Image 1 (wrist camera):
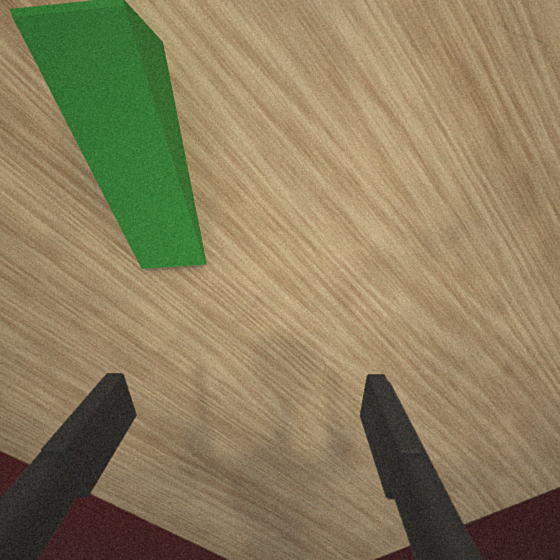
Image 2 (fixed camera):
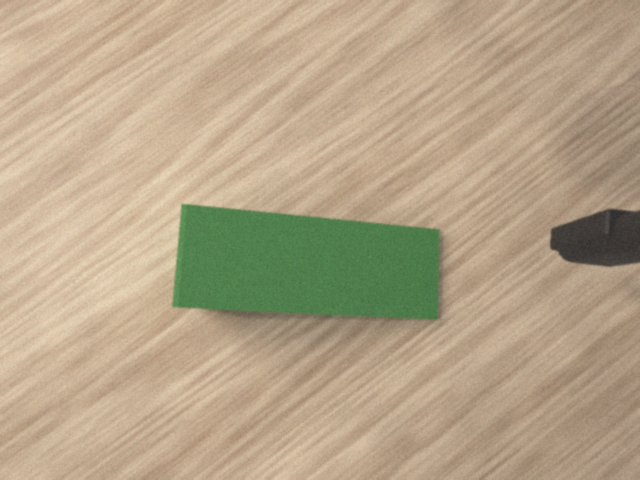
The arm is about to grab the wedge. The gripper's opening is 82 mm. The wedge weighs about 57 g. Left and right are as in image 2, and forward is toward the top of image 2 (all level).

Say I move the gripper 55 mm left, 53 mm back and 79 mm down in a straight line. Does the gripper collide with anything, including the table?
Yes
